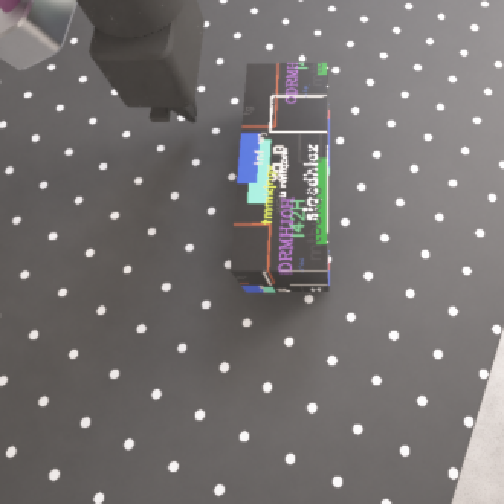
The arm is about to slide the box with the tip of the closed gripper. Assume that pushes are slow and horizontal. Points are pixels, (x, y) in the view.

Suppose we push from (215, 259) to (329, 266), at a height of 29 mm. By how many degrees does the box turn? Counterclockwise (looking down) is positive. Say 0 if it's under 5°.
35
